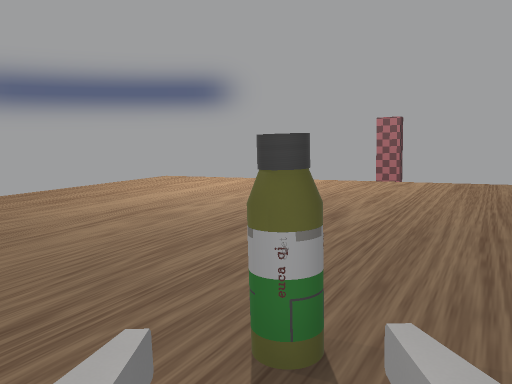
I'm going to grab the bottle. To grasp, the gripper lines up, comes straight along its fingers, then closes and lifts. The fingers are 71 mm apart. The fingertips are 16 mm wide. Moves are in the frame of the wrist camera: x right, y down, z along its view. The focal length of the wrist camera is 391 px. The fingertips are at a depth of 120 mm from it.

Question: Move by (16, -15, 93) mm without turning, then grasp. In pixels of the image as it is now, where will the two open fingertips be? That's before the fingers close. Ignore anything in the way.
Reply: (226, 253) and (357, 250)

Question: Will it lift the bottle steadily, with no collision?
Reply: Yes

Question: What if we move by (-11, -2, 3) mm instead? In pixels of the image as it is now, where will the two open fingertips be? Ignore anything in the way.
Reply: (119, 340) and (345, 336)

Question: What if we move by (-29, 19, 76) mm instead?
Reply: (134, 328) and (276, 325)

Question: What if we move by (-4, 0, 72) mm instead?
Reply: (182, 291) and (327, 288)

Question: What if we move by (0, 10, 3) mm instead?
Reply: (155, 379) and (381, 375)

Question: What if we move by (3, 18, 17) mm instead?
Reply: (174, 381) and (377, 378)

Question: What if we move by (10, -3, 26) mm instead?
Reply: (196, 313) and (387, 309)

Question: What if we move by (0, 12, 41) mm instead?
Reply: (178, 340) and (351, 337)
